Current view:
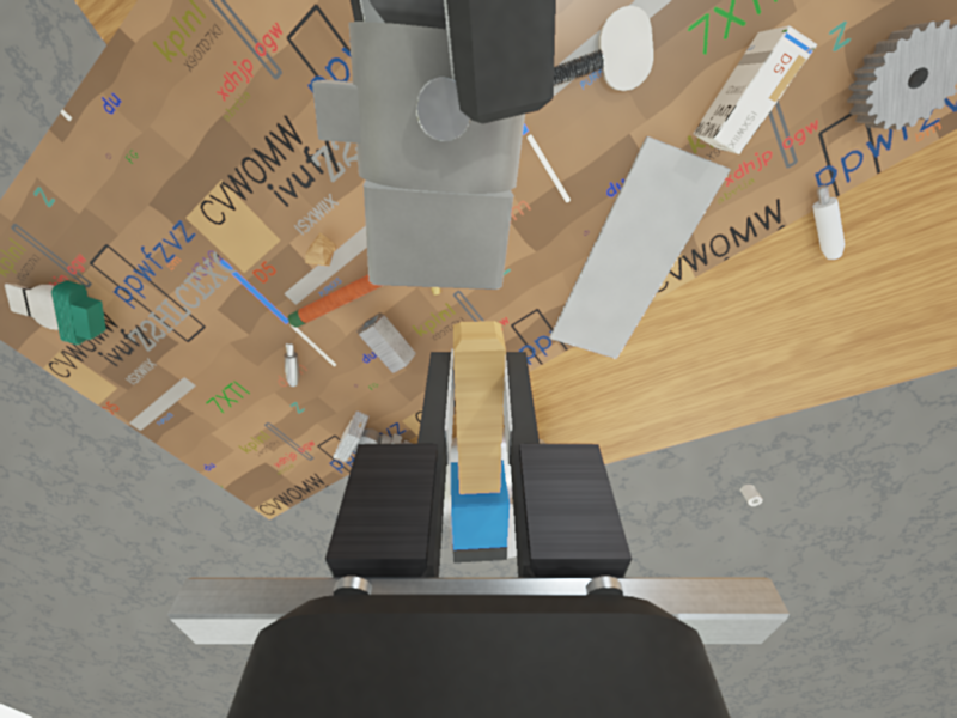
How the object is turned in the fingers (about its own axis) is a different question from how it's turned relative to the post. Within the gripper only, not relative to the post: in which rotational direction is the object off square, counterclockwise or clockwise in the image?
Clockwise

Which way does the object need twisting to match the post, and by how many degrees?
Clockwise, 2°

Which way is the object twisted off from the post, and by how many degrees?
Counterclockwise, 2°

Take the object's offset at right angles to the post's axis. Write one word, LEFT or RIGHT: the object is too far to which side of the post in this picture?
LEFT

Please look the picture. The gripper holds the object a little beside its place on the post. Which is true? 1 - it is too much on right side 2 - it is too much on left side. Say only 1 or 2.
2

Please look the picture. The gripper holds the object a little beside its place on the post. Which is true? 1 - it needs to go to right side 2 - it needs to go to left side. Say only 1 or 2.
1

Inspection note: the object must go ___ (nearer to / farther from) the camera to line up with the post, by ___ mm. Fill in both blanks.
Farther from, 12 mm

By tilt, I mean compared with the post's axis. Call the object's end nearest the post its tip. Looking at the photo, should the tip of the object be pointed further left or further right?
It should be pointed further right.
